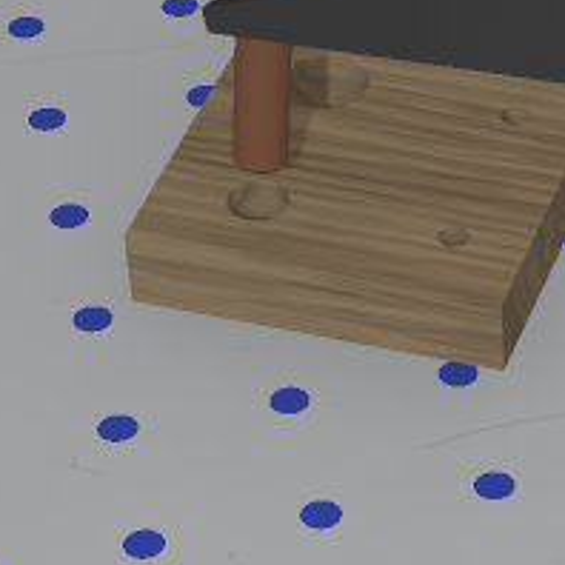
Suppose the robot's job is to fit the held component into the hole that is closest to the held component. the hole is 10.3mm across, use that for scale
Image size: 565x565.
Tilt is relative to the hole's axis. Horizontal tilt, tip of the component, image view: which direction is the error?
Left
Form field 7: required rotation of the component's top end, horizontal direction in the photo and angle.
Left, 6°
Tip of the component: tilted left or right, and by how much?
Left by 6°
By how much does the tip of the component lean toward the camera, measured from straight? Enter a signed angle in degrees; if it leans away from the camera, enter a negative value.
12°
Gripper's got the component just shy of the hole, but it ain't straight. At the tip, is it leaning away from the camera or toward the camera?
Toward
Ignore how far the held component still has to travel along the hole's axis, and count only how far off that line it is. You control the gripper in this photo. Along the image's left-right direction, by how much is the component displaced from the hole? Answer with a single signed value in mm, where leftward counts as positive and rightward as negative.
-1 mm
